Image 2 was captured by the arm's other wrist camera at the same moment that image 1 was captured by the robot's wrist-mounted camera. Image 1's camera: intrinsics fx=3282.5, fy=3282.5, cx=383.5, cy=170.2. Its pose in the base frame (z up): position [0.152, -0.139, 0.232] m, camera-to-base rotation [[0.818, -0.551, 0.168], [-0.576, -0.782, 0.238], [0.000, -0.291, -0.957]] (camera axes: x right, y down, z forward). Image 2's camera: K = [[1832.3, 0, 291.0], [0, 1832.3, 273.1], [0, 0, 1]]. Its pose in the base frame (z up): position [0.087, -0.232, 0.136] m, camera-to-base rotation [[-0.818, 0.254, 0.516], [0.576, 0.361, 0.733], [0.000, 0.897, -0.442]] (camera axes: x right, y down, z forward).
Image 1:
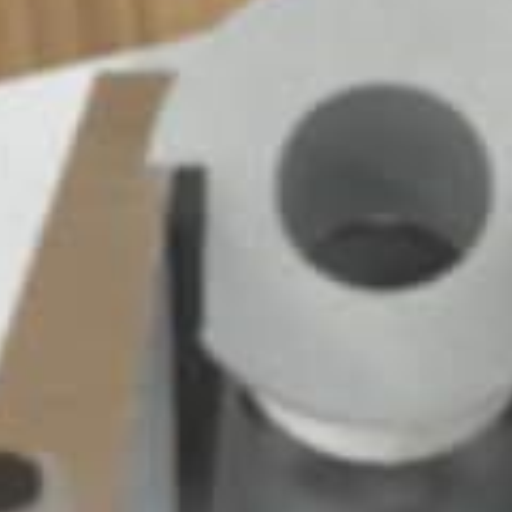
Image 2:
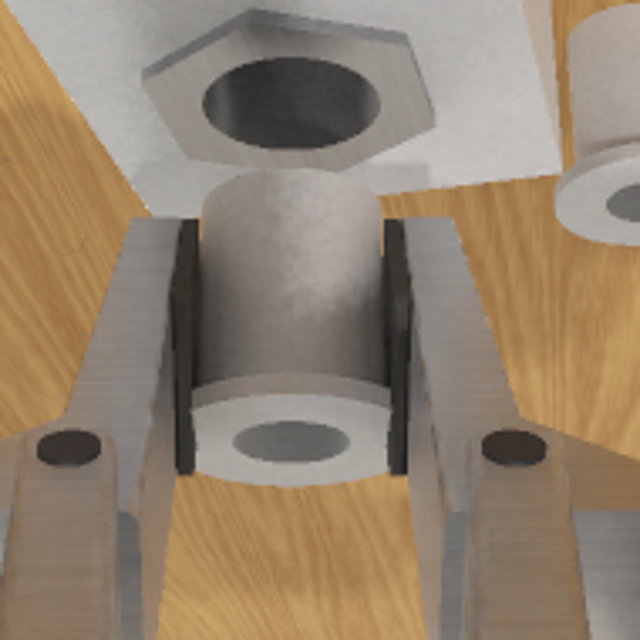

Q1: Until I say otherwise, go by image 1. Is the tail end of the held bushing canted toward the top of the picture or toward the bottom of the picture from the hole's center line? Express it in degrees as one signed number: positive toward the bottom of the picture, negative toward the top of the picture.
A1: 0

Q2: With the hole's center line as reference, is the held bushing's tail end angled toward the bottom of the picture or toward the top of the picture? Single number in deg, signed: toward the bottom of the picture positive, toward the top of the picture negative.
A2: 0

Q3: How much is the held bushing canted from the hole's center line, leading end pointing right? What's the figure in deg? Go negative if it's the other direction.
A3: 0

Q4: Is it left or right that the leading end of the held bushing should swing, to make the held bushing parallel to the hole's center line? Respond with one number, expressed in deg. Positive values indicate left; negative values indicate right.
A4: 0
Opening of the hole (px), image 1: (384, 362)
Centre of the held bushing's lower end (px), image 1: (384, 309)
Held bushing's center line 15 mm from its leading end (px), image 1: (383, 237)
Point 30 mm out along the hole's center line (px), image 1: (384, 226)
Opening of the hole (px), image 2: (291, 105)
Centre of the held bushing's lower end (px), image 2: (291, 211)
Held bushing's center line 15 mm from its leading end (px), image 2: (291, 350)
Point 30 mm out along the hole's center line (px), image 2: (291, 377)
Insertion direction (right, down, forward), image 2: [0.00, -0.90, 0.44]
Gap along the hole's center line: 12.2 mm
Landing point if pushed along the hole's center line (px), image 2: (291, 106)
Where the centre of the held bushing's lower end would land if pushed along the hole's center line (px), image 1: (384, 359)
